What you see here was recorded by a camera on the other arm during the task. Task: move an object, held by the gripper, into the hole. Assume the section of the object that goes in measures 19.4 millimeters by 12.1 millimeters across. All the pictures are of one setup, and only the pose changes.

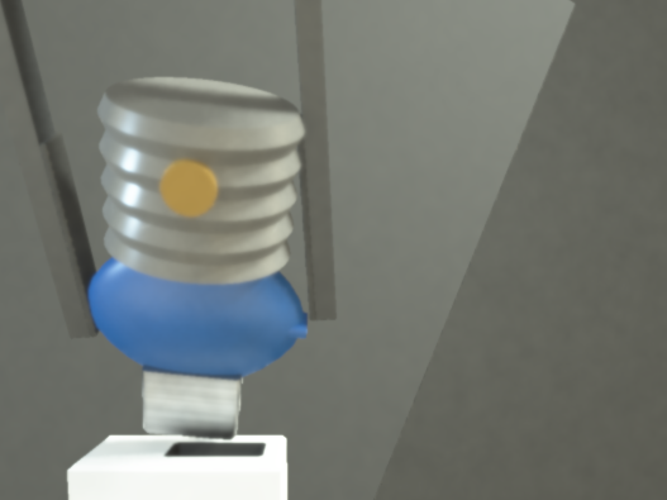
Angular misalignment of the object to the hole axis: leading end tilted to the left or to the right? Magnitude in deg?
3.1° left
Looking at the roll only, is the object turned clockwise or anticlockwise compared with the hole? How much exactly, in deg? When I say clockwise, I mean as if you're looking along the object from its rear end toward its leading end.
2.0° anticlockwise
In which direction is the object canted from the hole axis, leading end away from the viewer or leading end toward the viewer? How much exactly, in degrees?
27.5° away
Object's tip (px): (193, 419)
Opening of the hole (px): (217, 449)
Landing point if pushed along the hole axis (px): (193, 445)
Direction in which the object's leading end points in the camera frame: [-0.13, 0.81, 0.57]

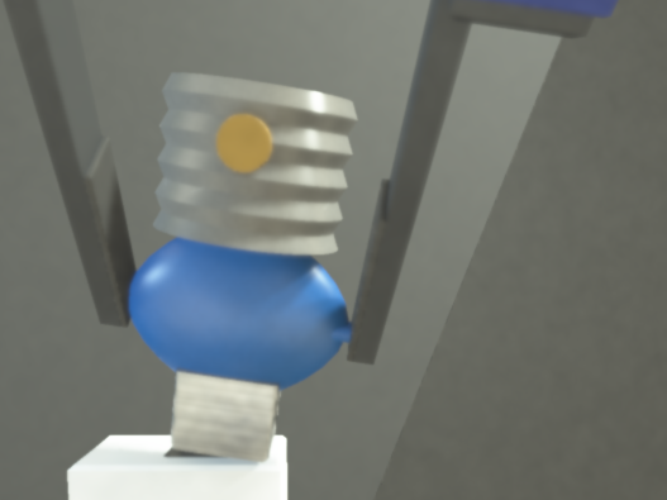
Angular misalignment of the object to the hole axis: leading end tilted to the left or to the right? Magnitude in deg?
6.6° left
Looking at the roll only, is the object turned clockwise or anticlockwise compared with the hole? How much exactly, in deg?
1.9° clockwise
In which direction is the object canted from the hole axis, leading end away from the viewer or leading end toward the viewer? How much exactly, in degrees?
11.5° away
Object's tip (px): (223, 443)
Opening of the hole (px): (217, 449)
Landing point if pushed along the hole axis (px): (223, 459)
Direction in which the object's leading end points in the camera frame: [-0.14, 0.94, 0.32]

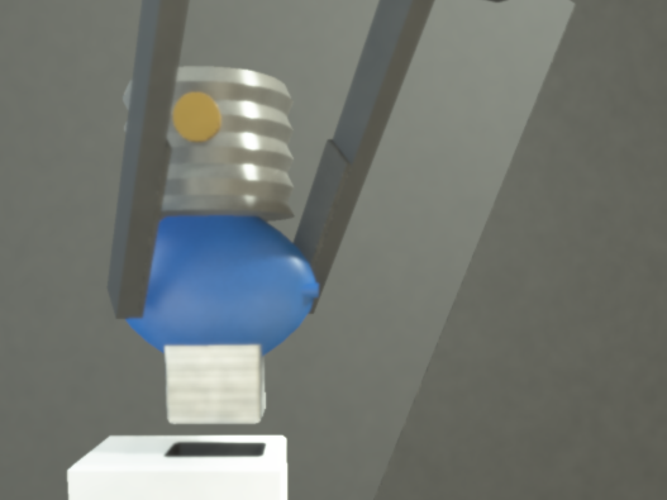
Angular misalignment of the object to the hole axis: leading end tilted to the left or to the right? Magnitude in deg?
0.4° right
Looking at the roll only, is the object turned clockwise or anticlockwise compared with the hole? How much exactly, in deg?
0.0°
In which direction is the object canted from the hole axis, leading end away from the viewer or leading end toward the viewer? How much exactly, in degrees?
0.1° toward
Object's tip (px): (217, 417)
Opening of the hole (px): (217, 449)
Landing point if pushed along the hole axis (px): (218, 449)
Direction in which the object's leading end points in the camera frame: [0.01, 0.99, 0.14]

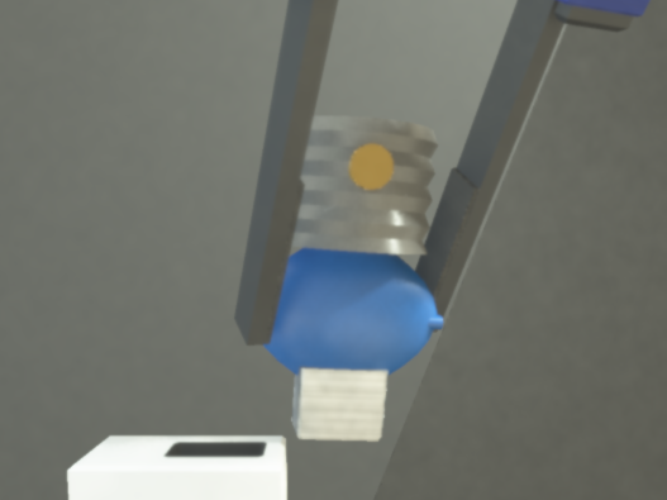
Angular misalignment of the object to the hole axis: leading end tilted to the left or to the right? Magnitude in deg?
3.6° left
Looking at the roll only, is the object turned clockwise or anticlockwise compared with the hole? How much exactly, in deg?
7.4° anticlockwise
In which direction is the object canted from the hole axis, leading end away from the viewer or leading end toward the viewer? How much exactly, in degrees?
4.5° away
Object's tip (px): (335, 432)
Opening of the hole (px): (217, 449)
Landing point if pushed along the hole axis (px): (335, 436)
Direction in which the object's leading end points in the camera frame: [-0.07, 0.97, 0.22]

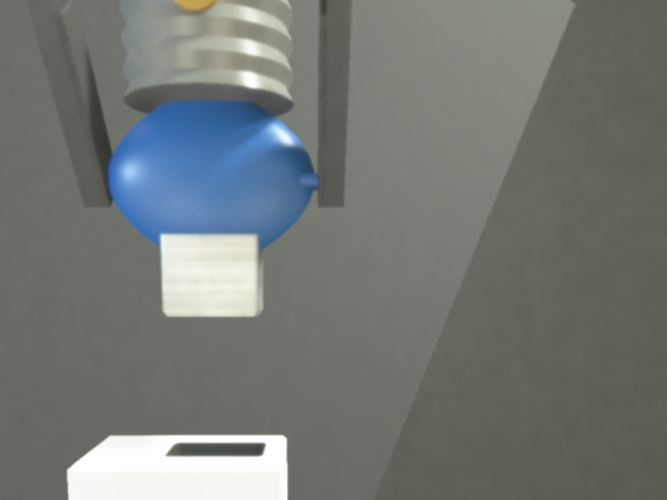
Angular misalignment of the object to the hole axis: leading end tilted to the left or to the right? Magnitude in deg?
0.0°
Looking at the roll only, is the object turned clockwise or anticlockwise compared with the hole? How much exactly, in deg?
0.0°
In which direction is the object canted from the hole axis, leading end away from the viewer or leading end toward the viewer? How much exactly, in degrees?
0.0°
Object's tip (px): (214, 314)
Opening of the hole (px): (217, 449)
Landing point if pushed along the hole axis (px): (217, 449)
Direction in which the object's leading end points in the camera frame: [0.00, 0.99, 0.14]

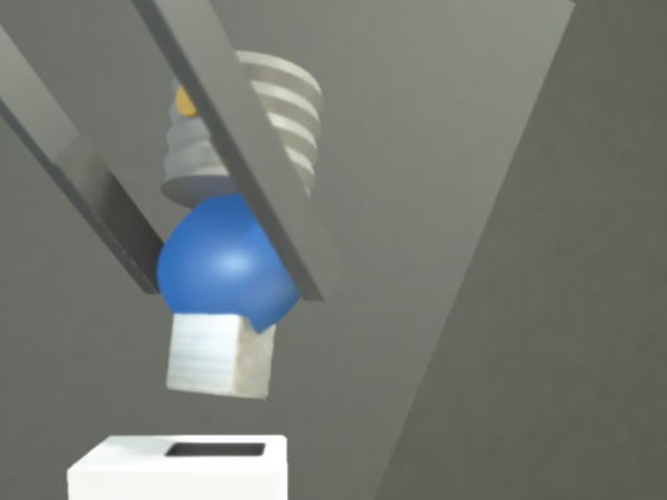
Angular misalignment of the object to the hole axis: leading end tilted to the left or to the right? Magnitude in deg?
7.4° left
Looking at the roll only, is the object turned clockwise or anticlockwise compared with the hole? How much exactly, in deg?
34.8° clockwise
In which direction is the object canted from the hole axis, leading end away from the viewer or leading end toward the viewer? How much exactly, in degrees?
9.3° toward
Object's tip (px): (216, 393)
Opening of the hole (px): (217, 449)
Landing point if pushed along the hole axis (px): (217, 449)
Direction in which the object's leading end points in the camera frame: [-0.10, 0.99, -0.04]

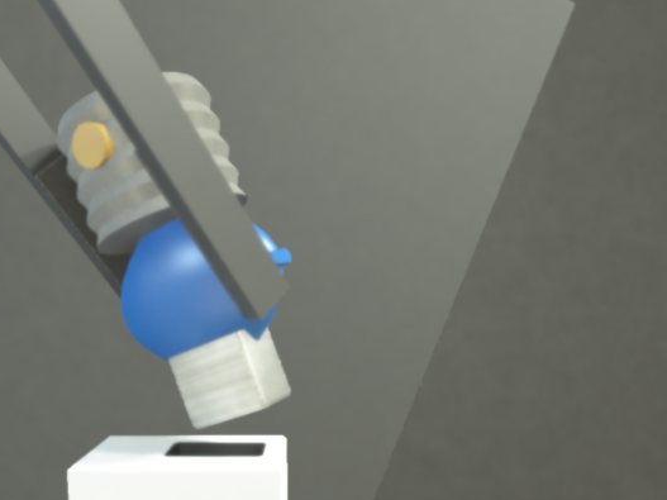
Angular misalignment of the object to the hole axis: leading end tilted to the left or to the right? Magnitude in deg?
19.3° right
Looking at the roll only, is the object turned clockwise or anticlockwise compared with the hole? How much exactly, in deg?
26.9° clockwise
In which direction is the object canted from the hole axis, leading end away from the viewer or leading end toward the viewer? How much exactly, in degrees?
7.5° toward
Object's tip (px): (243, 412)
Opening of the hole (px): (217, 449)
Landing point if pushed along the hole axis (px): (243, 449)
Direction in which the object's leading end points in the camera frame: [0.34, 0.94, 0.05]

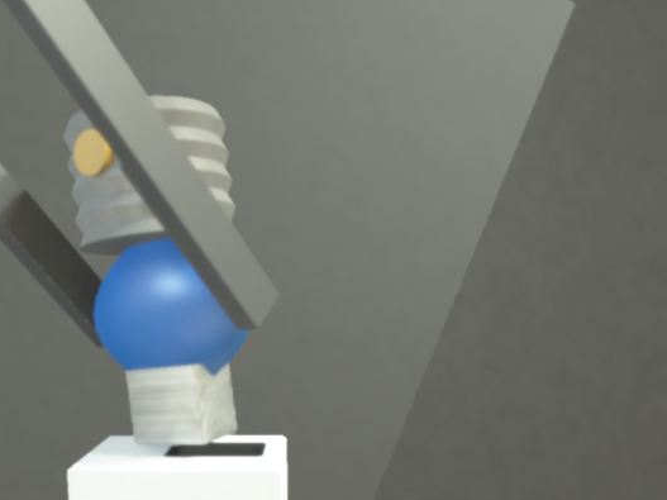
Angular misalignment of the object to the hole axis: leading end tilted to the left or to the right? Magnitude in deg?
5.9° right
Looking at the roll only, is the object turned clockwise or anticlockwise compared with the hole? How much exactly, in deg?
29.0° clockwise
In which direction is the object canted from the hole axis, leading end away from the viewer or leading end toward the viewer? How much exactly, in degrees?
5.0° toward
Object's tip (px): (186, 439)
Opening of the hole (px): (217, 449)
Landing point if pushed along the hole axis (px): (186, 449)
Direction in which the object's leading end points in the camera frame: [0.12, 0.99, 0.07]
